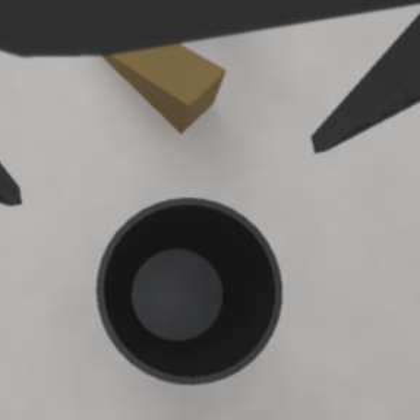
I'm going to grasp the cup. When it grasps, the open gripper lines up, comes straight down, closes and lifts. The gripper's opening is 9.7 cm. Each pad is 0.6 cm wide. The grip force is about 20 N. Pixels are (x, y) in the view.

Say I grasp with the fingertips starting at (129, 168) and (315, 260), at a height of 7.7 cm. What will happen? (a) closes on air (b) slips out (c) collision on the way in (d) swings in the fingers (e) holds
a
